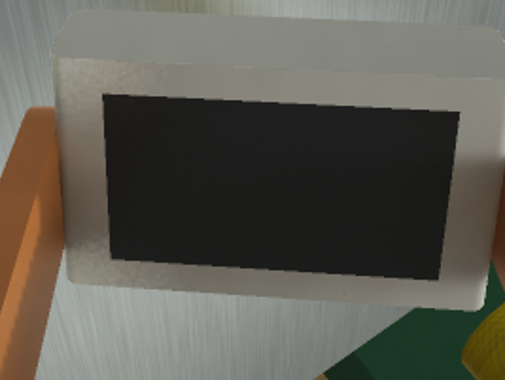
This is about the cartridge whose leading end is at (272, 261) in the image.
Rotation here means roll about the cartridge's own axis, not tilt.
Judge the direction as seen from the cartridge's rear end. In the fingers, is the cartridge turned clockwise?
yes

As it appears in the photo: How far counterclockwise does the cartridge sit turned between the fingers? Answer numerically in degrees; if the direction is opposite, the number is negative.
-4.8

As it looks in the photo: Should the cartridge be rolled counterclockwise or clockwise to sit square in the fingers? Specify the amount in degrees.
counterclockwise, 4.8 degrees

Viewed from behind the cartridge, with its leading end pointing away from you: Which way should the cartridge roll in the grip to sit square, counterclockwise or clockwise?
counterclockwise

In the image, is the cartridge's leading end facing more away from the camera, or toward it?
away
